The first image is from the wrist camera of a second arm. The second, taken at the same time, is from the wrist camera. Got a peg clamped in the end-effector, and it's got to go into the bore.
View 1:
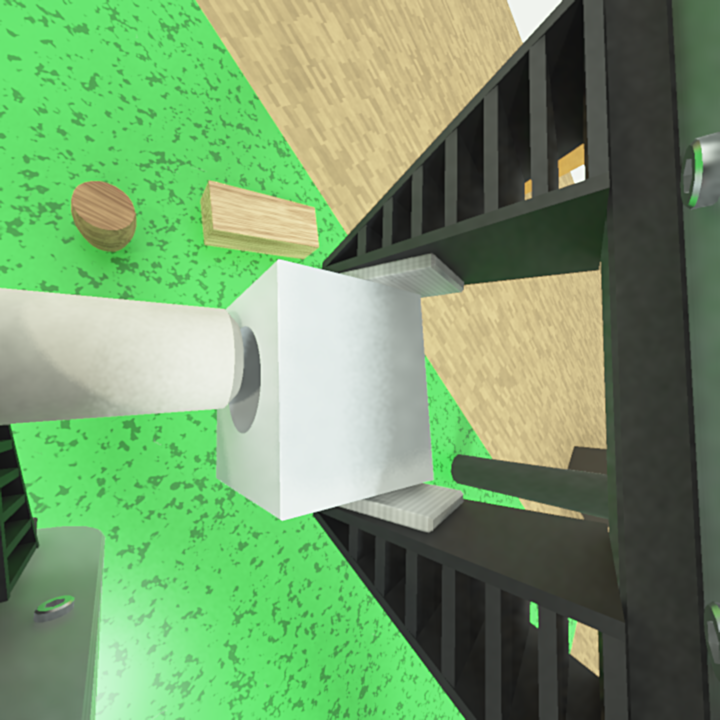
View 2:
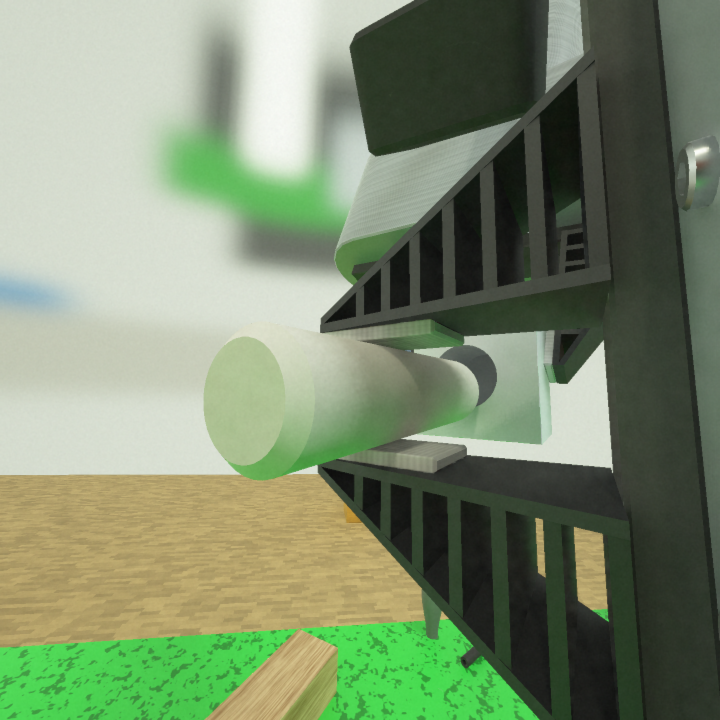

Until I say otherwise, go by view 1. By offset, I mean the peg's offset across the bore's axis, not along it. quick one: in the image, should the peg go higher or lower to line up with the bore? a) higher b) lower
b
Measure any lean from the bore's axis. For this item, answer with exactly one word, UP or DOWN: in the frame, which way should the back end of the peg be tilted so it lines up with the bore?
UP
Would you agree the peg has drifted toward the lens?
No
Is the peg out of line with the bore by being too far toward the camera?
No
